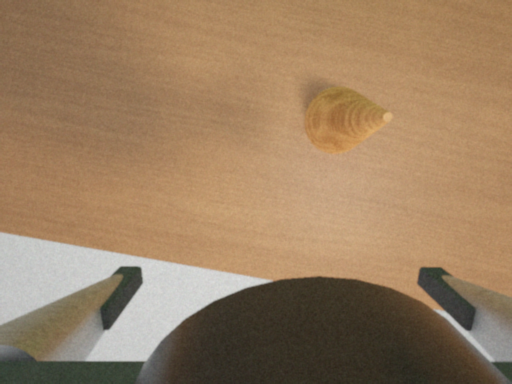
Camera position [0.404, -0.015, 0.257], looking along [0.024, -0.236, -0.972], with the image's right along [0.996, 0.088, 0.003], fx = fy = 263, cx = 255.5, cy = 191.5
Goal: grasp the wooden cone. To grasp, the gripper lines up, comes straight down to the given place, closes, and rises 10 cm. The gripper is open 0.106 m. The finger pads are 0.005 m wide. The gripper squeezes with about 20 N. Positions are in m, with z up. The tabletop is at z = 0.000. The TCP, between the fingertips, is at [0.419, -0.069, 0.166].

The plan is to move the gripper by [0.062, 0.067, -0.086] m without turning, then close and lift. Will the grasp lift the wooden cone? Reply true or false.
true

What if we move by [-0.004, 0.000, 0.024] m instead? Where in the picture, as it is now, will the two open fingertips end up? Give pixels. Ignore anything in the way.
[94, 318] and [451, 318]

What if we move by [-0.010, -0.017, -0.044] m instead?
[157, 257] and [346, 258]

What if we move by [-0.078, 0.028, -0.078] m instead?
[69, 160] and [235, 161]

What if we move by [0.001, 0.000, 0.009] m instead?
[137, 288] and [435, 289]

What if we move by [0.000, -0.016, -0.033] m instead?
[169, 267] and [372, 268]

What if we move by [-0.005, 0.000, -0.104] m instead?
[192, 201] and [330, 201]
